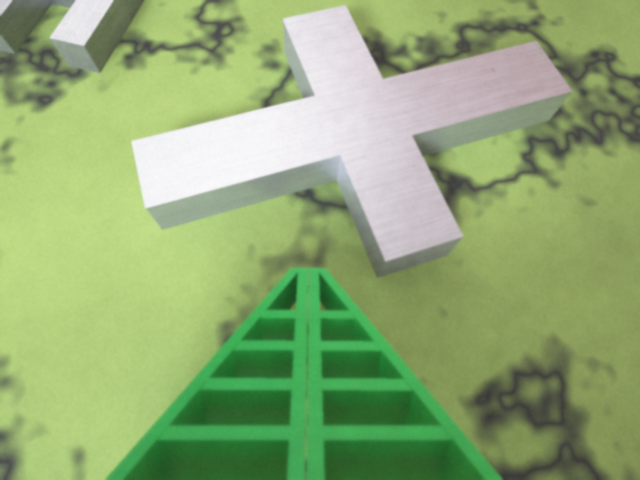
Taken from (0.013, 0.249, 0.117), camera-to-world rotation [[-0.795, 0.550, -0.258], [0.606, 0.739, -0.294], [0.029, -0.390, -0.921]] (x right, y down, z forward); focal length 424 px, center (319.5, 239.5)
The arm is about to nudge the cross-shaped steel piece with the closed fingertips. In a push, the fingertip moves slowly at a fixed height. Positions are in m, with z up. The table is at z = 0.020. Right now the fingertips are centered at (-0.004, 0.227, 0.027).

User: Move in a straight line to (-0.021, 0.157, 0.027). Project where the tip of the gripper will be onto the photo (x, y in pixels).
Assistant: (207, 53)

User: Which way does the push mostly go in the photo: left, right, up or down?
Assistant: up

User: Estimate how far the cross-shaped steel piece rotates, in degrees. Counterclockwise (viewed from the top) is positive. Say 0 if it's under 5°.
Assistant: -44
